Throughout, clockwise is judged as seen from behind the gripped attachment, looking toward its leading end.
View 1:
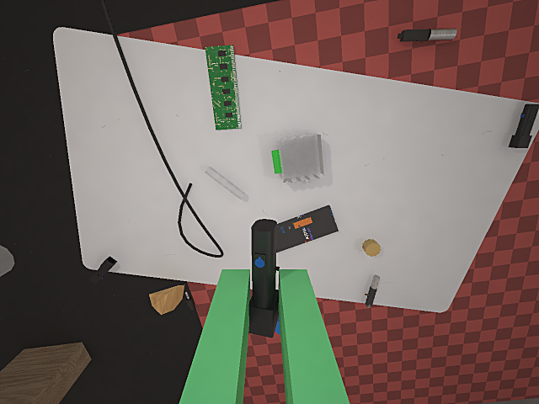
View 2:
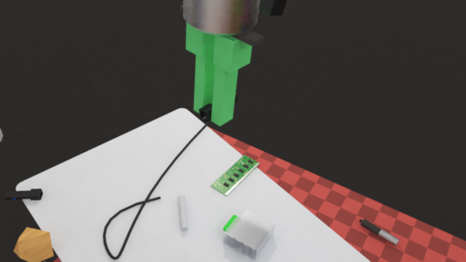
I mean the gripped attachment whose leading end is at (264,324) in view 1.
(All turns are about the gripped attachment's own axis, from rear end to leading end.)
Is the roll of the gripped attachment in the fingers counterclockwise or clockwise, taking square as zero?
Clockwise
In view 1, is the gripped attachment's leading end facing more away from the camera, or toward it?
Away
